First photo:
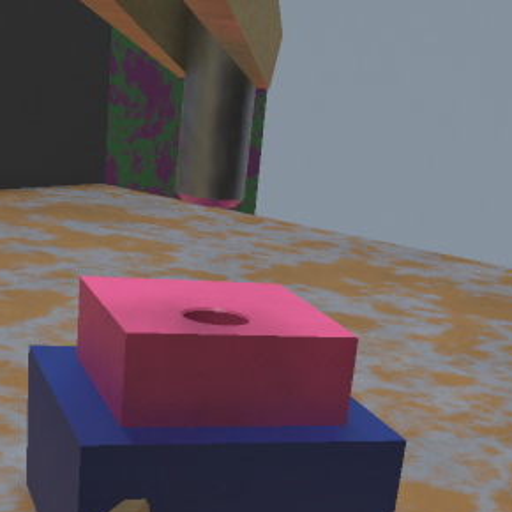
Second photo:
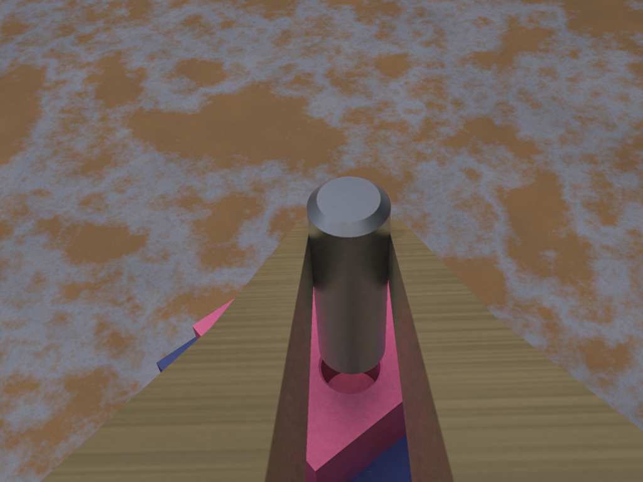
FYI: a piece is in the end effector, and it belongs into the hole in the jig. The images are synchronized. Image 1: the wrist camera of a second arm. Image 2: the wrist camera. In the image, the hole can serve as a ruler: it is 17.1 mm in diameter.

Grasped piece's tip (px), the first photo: (208, 203)
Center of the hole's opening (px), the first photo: (216, 316)
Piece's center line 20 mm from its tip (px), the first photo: (217, 112)
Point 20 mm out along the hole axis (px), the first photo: (223, 236)
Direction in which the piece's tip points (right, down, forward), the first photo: [-0.13, 0.91, 0.39]
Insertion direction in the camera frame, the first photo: [-0.11, 0.91, 0.40]
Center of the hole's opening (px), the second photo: (350, 365)
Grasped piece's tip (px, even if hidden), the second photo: (352, 349)
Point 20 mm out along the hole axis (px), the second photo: (348, 326)
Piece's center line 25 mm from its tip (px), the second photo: (350, 286)
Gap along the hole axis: 29 mm
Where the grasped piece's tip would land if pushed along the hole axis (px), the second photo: (354, 407)
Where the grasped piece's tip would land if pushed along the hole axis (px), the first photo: (198, 326)
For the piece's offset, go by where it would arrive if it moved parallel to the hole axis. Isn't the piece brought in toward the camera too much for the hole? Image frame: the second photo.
Yes
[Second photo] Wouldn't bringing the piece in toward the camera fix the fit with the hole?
No
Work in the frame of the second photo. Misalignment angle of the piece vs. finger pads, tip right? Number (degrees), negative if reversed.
-1
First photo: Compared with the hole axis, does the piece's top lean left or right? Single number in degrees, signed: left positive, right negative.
-1
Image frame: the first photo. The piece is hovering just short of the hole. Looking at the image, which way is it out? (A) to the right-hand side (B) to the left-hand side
B
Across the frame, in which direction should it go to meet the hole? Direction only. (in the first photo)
right
